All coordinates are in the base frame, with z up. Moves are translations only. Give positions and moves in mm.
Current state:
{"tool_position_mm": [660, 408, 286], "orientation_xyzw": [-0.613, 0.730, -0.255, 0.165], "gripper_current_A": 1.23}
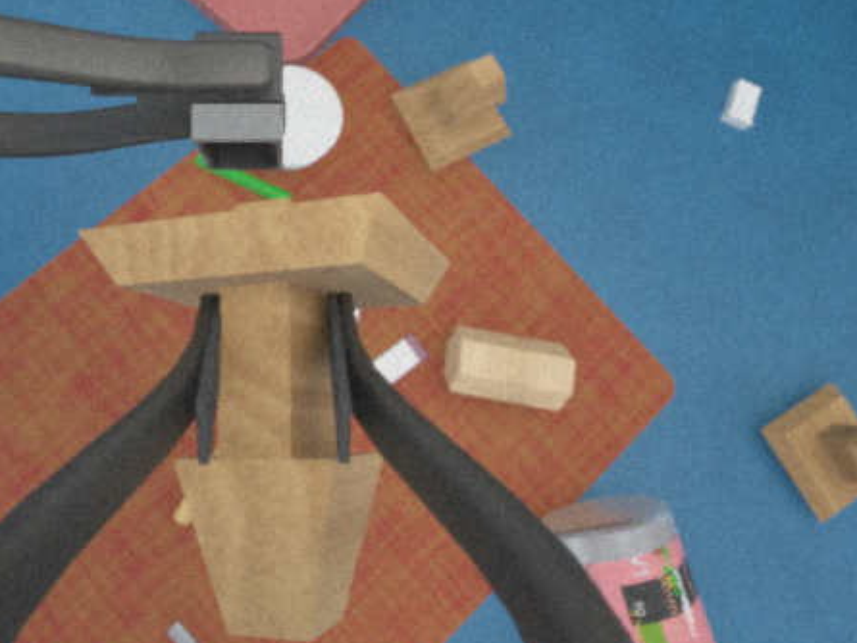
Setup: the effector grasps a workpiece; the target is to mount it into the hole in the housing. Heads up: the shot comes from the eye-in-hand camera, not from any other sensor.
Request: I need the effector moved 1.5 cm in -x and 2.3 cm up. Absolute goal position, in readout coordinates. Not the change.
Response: [645, 408, 309]
